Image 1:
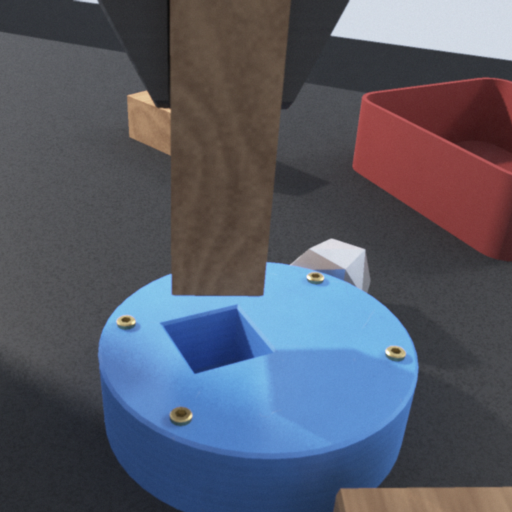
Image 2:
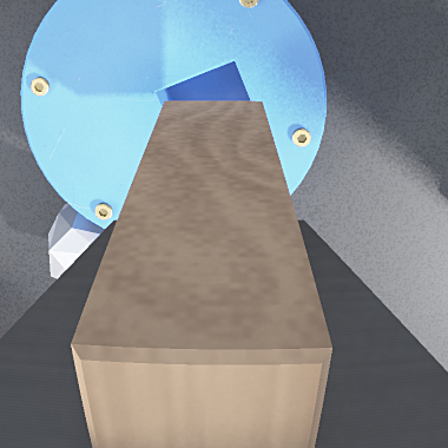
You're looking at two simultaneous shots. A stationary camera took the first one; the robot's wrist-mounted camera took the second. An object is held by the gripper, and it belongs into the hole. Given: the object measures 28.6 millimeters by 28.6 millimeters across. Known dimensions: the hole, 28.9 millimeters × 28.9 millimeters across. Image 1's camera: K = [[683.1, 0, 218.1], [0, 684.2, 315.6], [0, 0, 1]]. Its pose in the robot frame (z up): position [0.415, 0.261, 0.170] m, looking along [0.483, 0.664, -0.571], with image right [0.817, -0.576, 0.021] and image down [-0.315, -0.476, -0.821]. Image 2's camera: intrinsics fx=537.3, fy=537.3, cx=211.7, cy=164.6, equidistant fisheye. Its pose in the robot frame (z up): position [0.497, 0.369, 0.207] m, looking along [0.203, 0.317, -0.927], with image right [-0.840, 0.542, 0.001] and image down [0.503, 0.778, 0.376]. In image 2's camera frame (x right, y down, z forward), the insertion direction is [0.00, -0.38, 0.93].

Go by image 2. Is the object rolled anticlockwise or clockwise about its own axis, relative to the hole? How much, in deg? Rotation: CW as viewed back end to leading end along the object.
clockwise, 22°
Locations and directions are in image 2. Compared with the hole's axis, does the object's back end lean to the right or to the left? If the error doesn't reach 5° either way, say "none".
none
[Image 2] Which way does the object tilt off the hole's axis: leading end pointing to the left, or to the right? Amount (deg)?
right, 1°
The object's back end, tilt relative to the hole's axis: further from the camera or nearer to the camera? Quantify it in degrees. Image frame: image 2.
nearer, 1°
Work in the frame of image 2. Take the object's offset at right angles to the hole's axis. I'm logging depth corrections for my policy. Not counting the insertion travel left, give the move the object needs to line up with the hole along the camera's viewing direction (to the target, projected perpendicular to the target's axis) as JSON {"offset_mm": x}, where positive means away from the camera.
{"offset_mm": -2}
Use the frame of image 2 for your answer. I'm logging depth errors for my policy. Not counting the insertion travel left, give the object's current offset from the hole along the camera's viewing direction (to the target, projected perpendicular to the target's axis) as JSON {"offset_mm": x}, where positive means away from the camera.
{"offset_mm": 2}
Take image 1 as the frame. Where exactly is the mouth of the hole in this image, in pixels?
(217, 336)
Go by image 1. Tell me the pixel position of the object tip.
(215, 273)
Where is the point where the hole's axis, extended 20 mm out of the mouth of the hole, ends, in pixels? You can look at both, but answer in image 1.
(218, 287)
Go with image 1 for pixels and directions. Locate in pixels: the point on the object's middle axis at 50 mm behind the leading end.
(221, 124)
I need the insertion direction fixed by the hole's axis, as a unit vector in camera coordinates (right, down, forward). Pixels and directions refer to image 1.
[-0.02, 0.82, 0.57]
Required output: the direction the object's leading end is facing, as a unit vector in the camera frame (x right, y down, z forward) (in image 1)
[-0.04, 0.81, 0.59]
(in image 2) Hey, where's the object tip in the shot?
(213, 145)
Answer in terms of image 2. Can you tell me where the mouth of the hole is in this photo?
(210, 115)
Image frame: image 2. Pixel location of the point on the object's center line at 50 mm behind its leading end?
(210, 221)
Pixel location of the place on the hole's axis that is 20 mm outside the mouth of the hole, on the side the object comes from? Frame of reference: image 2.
(210, 134)
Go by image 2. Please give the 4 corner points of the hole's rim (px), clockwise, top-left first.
(155, 92), (234, 61), (264, 137), (188, 166)
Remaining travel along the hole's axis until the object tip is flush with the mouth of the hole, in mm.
24 mm
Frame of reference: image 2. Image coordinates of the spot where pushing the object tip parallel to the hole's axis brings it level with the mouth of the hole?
(213, 122)
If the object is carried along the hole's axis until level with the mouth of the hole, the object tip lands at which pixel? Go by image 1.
(214, 332)
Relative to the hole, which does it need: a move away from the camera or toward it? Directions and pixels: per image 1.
toward
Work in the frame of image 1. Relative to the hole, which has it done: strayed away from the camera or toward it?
away
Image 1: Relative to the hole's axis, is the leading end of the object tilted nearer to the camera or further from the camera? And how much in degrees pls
further, 1°
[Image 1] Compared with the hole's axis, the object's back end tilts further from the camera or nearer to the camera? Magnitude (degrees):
nearer, 1°
